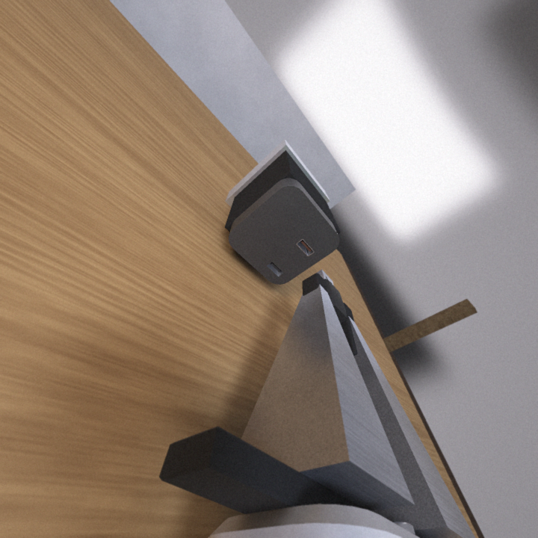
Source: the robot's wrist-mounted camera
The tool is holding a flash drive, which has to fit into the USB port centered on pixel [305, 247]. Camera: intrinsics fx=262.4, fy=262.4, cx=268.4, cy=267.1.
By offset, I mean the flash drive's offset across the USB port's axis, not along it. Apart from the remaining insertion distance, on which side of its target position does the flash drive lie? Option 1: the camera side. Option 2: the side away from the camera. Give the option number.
2
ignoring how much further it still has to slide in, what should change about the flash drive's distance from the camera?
make it closer
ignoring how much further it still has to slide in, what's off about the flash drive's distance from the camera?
it's too far
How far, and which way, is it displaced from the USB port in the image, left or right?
7 mm right
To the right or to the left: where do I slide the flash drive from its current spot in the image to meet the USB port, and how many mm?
To the left, 7 mm
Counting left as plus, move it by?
7 mm
